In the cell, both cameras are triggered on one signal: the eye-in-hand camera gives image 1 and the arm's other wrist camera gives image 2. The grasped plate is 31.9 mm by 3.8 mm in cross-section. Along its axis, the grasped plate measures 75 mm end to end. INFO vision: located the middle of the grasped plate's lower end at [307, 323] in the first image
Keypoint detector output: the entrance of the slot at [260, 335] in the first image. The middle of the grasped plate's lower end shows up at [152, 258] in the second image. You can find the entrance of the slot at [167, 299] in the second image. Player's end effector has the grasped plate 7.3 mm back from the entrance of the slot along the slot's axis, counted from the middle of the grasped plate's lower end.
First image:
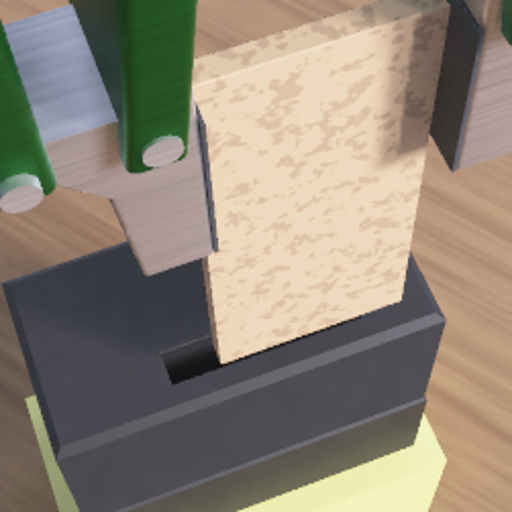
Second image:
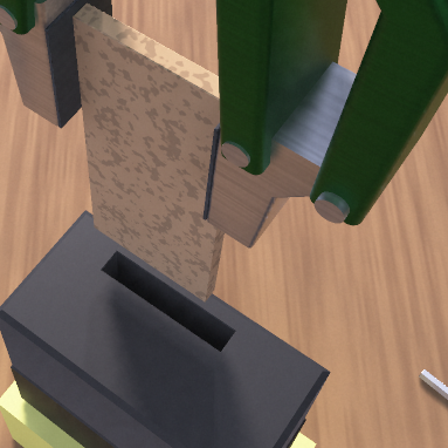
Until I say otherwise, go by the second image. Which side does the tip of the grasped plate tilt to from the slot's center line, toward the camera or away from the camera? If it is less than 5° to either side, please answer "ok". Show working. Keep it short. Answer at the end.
Tip at [152, 258]
50 mm back along its center line: [155, 139]
If it were straight, that would be at [157, 135]
The difference has a component of 4.1 px toward the camera
At about 4.48 px/mm, that's 4.1 / 4.48 = 0.9 mm
Its top leans asin(0.9 / 50) = 1° that way, so its tip points away from the camera
Answer: ok
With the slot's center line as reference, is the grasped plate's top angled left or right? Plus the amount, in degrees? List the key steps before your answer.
Tip at [152, 258]
50 mm back along its center line: [155, 139]
If it were straight, that would be at [157, 135]
The difference has a component of 1.3 px left
At about 5.44 px/mm, that's 1.3 / 5.44 = 0.2 mm
Its top leans asin(0.2 / 50) = 0° that way
Answer: 0°
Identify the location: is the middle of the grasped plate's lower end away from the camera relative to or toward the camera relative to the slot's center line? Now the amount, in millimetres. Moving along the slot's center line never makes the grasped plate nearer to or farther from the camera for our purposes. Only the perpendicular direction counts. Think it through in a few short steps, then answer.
The second image: tip at [152, 258], slot at [167, 299]
The first image: tip at [307, 323], slot at [260, 335]
Let g be the gap along the axis, d the offset away from the second image's camera, and s the offset to the right in the second image
s ≈ -3.8 mm
In the second image it looks 9.3 mm out along the axis: 0.41 g + 0.91 d + 0.02 s = 9.3
In the first image it looks 1.9 mm out along the axis: 0.41 g - 0.56 d - 0.72 s = 1.9
Solving: g = 7.4 mm, d = 6.9 mm
Answer: Away, 6.9 mm
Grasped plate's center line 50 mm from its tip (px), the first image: [311, 156]
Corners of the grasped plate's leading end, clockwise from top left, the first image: [213, 345], [391, 282], [401, 301], [221, 364]
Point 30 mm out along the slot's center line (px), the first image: [258, 253]
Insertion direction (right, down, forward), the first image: [0.03, 0.51, 0.86]
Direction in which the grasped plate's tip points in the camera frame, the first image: [0.05, 0.53, 0.85]
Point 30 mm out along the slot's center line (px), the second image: [171, 240]
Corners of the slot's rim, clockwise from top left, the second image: [116, 251], [235, 331], [220, 351], [101, 269]
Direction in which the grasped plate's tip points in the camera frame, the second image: [0.05, 0.53, 0.85]
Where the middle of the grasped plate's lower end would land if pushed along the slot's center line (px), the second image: [152, 271]
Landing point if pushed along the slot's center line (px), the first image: [306, 341]
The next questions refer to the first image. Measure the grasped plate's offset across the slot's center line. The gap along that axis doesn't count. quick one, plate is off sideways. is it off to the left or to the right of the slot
to the right
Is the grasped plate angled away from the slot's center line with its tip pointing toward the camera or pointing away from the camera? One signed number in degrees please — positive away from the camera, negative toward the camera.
-1
